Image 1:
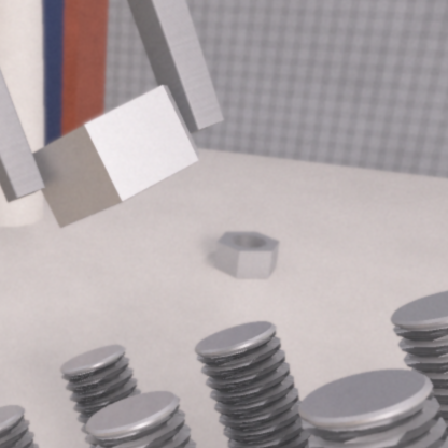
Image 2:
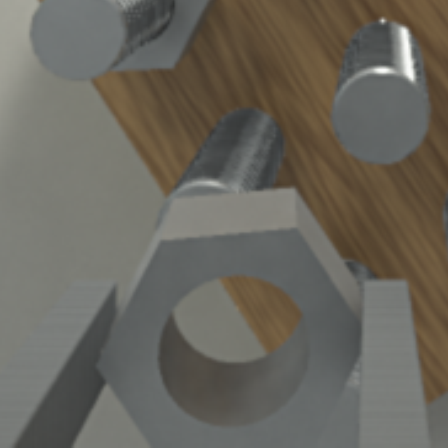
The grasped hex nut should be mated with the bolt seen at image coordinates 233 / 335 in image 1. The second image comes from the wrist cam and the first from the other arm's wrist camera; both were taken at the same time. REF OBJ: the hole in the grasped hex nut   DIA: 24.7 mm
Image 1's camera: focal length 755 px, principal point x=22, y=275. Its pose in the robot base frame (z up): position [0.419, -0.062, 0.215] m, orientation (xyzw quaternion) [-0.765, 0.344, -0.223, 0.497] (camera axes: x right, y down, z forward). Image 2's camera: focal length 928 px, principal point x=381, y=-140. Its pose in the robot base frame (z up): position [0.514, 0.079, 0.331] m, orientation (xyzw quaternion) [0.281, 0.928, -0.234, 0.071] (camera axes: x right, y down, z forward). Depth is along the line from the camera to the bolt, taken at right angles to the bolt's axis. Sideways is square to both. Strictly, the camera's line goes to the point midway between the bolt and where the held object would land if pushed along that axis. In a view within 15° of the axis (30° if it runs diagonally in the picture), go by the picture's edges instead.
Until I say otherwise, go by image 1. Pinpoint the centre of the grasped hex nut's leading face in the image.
x=131, y=190

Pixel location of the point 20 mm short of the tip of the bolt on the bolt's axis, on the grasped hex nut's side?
x=209, y=269

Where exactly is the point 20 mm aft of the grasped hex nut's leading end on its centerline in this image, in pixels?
x=98, y=122

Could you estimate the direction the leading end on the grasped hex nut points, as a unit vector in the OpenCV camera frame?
[0.46, 0.88, 0.11]

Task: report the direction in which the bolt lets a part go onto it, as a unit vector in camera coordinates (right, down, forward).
[0.35, 0.94, 0.07]

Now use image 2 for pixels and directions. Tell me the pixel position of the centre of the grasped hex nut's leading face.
x=239, y=295

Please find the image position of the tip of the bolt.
x=204, y=230

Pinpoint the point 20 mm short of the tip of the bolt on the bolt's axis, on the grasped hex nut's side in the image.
x=186, y=266

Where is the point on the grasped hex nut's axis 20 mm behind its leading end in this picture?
x=235, y=350

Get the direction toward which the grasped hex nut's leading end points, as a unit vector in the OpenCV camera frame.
[-0.11, 0.02, 0.99]

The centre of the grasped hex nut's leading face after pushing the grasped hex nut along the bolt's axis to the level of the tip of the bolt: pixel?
x=272, y=200

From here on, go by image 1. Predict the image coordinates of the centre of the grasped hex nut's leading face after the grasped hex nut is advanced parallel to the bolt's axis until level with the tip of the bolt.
x=192, y=359

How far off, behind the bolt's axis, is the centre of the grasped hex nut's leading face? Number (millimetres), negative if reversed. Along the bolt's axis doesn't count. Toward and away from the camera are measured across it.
-13

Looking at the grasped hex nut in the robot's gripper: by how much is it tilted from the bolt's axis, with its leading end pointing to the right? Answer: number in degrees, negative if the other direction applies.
+6.2

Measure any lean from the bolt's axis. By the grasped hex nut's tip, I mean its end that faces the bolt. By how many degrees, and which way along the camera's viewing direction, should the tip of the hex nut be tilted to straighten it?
3.7° toward the camera

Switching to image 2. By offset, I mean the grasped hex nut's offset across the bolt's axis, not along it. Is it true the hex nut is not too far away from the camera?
Yes
